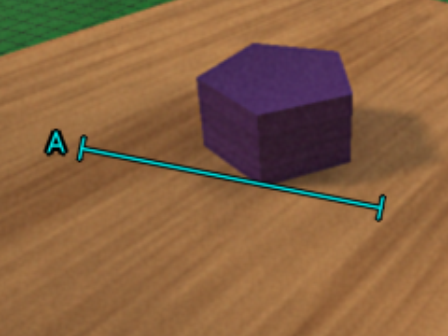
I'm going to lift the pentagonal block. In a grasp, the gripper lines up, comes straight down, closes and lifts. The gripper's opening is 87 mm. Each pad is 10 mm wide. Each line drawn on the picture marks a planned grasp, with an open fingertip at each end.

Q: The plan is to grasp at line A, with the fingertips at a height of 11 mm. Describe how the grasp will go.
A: The fingers miss it, and close on air.
